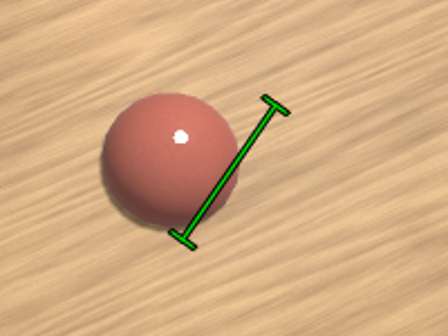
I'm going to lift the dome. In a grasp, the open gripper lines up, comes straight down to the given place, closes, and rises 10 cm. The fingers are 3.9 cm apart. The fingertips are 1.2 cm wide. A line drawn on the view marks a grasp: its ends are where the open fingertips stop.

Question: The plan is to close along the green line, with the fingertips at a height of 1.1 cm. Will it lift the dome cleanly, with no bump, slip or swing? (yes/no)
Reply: no
